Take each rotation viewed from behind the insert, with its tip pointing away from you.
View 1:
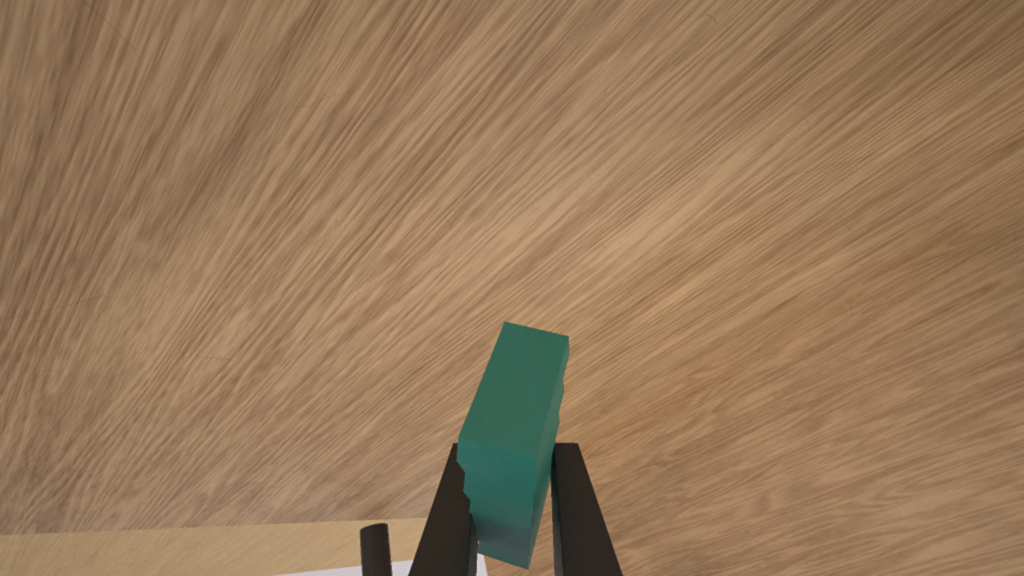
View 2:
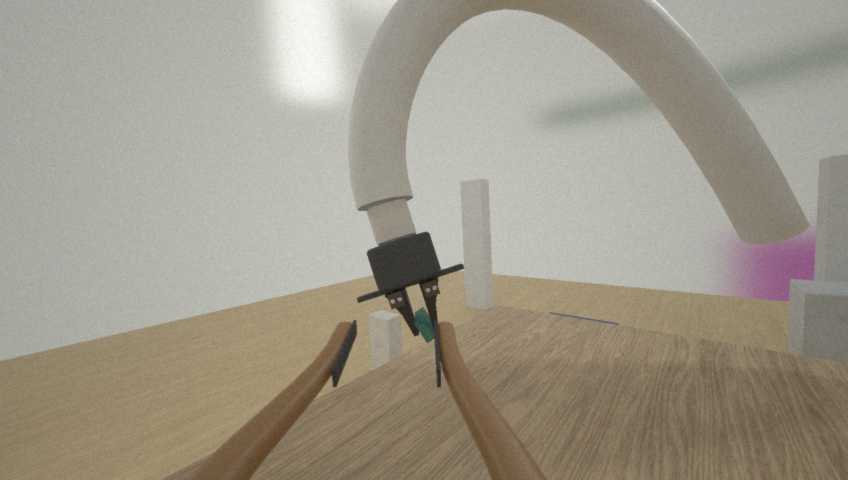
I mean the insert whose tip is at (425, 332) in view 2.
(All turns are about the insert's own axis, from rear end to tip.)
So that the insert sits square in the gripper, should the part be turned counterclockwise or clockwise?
Counterclockwise
